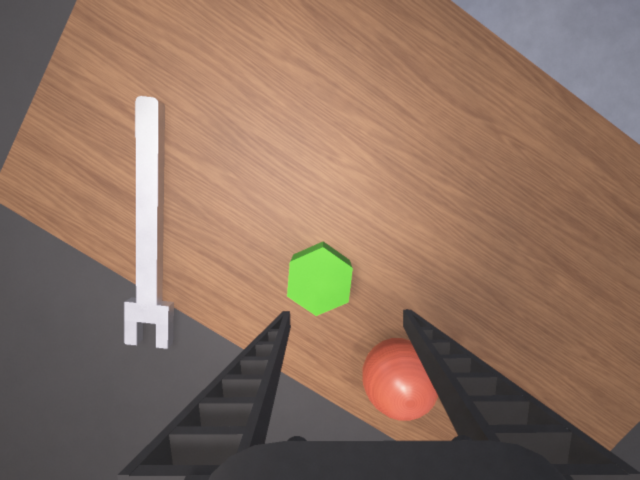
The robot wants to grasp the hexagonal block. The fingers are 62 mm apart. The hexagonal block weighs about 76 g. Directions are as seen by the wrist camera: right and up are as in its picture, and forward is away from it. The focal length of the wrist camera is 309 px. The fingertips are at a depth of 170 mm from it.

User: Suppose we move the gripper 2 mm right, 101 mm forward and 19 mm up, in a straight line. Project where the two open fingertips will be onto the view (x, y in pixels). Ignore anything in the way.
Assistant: (303, 268) and (374, 267)

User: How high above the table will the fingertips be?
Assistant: 37 mm

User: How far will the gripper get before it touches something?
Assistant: All the way
